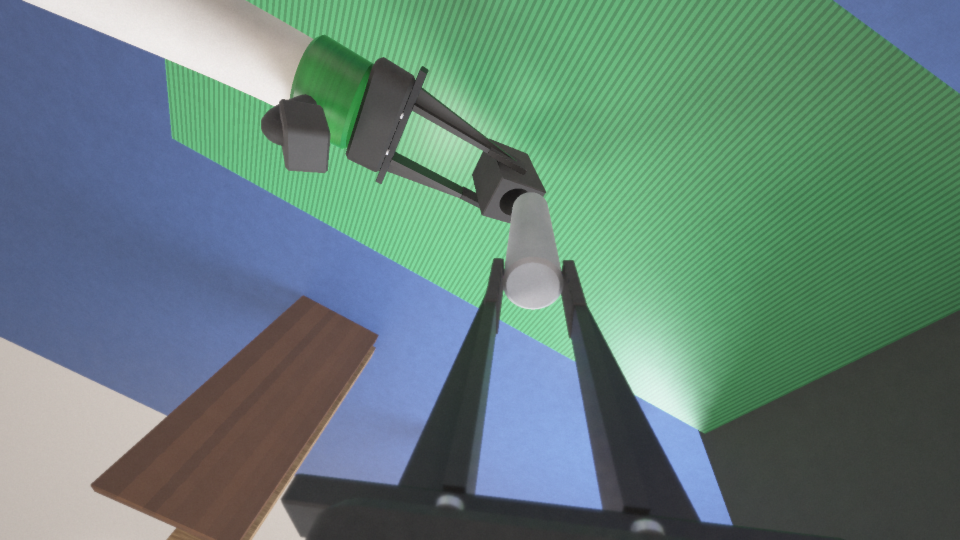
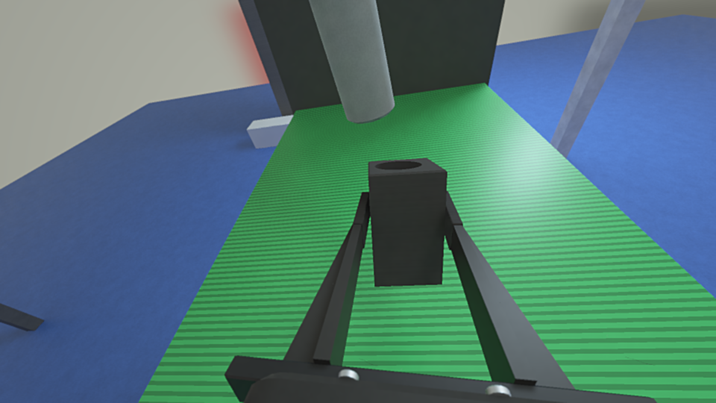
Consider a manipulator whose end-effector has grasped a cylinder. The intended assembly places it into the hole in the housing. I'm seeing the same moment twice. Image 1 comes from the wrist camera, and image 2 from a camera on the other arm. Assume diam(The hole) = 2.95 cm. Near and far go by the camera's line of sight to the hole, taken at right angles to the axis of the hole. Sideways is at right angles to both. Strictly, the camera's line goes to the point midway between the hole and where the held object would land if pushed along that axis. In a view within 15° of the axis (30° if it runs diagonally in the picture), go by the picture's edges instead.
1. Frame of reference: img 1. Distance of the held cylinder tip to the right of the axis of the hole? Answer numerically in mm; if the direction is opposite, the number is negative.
9.6
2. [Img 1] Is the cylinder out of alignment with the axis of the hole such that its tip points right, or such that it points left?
right
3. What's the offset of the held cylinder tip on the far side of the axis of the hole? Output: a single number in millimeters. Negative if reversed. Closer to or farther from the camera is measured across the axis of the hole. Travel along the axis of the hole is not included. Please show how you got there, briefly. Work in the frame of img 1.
Img 1: tip at [530, 209], hole at [515, 202]
Img 2: tip at [370, 113], hole at [397, 165]
Let g be the gap along the axis, d the offset away from img 1's camera, and s the offset to the right in img 1
s ≈ 9.6 mm
In img 1 it looks 9.5 mm out along the axis: 0.61 g + 0.79 d - 0.02 s = 9.5
In img 2 it looks 30.5 mm out along the axis: 0.98 g + 0.15 d + 0.11 s = 30.5
Solving: g = 31.9 mm, d = -12.4 mm
=> -12.4
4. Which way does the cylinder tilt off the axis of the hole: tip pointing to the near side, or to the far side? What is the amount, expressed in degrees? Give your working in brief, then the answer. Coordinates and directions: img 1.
If it were straight, the cylinder would be seen about 40° from end-on
It's seen about 16° from end-on
Its back end leans 40 - 16 = 24° to the near side, so its tip points to the far side
=> 24 degrees to the far side
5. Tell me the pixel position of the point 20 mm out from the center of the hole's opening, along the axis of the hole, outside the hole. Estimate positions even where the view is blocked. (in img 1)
[520, 215]
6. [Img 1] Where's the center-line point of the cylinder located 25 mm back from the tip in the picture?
[530, 218]
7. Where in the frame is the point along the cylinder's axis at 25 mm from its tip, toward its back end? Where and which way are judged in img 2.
[359, 67]
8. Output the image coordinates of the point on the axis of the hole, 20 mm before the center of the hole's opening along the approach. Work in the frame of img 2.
[397, 132]
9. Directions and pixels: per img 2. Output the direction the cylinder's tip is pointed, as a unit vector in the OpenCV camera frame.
[0.27, 0.73, 0.63]
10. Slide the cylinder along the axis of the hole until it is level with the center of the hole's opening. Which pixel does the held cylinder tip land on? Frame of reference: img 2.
[373, 167]
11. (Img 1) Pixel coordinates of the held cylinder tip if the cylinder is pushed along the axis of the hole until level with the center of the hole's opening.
[521, 187]
